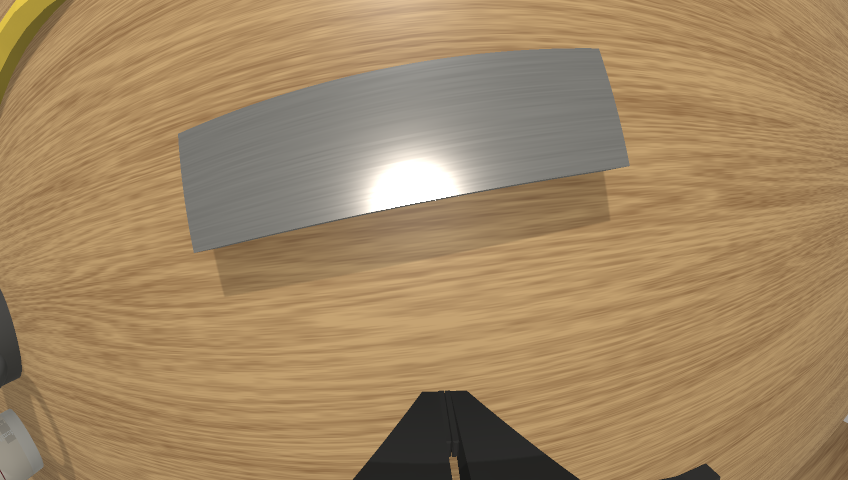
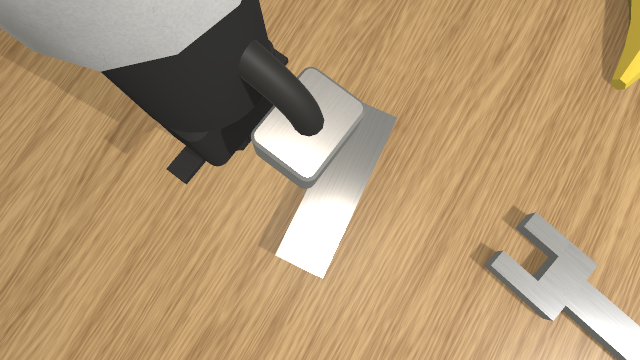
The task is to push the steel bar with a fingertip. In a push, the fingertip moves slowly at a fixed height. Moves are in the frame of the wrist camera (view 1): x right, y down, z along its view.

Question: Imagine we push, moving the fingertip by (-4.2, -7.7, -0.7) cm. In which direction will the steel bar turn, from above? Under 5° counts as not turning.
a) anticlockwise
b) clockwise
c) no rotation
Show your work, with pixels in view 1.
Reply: The push goes from (444, 397) to (288, 122).
In view 1, it goes mostly up.
The center of mass is at (395, 139).
The push's line passes left of the center of mass.
Pushing up, left of the center of mass, turns it clockwise.
Answer: b
